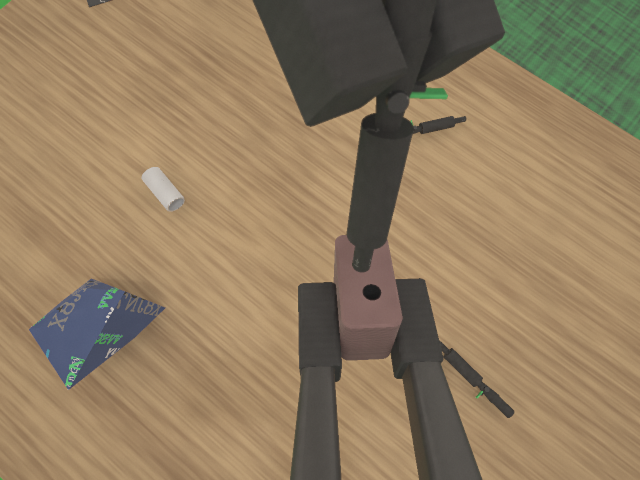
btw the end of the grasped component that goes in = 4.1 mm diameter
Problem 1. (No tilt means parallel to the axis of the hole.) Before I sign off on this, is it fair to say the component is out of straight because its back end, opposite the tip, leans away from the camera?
Yes
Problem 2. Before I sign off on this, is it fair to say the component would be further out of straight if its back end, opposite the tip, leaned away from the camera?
Yes
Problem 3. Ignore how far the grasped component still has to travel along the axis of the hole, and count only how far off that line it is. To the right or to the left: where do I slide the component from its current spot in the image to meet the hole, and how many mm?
To the right, 3.5 mm
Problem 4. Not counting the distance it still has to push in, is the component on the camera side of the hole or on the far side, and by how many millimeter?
On the camera side, 0.9 mm.
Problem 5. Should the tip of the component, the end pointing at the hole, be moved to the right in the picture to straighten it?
Yes
